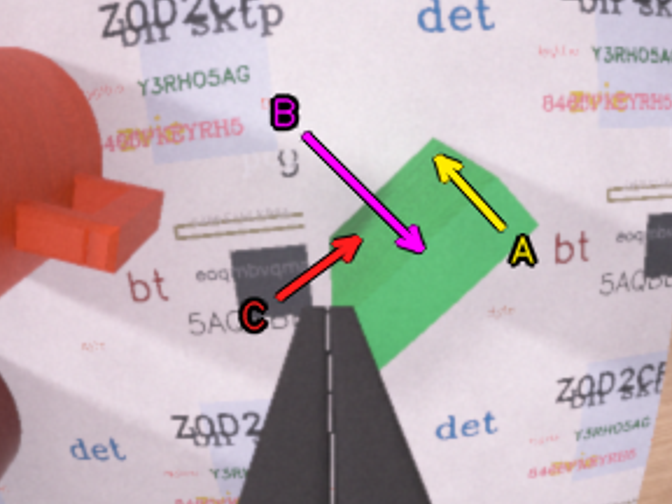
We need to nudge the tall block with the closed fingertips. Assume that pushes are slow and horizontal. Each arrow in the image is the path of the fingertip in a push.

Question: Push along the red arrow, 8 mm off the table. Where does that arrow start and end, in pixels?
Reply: From (280, 296) to (356, 240)

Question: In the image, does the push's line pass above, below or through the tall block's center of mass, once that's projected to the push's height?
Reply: Through it

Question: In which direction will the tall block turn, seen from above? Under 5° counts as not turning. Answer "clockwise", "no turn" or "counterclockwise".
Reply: no turn
